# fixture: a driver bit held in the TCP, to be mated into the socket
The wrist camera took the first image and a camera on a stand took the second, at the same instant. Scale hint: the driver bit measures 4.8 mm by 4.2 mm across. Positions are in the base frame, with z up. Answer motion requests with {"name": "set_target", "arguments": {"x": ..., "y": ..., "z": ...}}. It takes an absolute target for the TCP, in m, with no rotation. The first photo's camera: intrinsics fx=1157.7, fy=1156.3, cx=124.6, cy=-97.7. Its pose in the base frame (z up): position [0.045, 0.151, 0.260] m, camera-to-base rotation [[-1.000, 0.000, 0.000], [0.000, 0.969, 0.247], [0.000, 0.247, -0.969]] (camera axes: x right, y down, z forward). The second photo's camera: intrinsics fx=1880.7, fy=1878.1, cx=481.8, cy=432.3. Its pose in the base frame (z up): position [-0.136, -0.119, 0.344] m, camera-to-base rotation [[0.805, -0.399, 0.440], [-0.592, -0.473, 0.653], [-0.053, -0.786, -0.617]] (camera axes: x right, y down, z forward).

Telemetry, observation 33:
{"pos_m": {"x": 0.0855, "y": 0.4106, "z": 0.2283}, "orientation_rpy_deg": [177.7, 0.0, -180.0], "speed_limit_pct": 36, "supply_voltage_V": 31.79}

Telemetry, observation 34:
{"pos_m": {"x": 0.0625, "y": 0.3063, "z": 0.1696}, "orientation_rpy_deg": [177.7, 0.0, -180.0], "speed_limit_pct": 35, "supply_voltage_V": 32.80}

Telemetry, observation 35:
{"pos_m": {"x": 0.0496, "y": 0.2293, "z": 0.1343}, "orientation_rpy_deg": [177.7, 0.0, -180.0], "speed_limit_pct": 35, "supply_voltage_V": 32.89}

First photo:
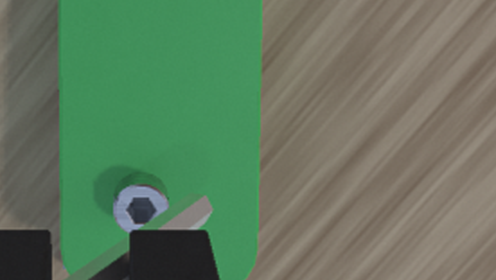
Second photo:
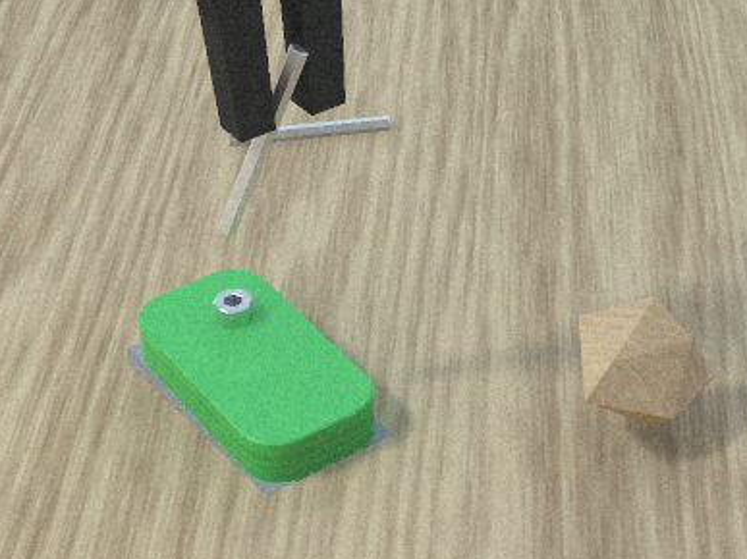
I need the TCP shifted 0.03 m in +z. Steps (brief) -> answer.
Now at {"x": 0.0496, "y": 0.2293, "z": 0.1343}
Move by {"x": 0.0000, "y": 0.0000, "z": 0.0300}
x: 0.0496 + 0.0000 = 0.0496
y: 0.2293 + 0.0000 = 0.2293
z: 0.1343 + 0.0300 = 0.1643
=> {"name": "set_target", "arguments": {"x": 0.0496, "y": 0.2293, "z": 0.1643}}
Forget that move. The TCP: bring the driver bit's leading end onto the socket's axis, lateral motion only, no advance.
{"name": "set_target", "arguments": {"x": 0.0575, "y": 0.2455, "z": 0.1359}}
